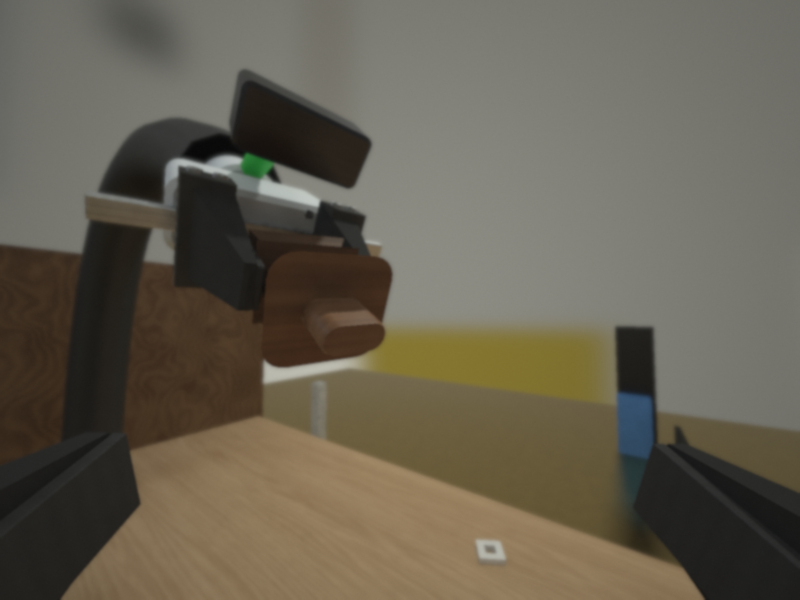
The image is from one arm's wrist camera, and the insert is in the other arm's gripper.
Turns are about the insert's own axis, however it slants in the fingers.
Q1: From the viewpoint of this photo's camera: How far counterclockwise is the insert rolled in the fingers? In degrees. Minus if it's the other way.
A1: +3.9

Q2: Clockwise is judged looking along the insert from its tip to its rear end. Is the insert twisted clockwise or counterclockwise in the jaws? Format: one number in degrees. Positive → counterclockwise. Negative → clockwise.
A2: +3.9

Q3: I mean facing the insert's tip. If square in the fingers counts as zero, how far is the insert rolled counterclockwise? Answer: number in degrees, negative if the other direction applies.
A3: +3.9

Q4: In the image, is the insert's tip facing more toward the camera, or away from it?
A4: toward
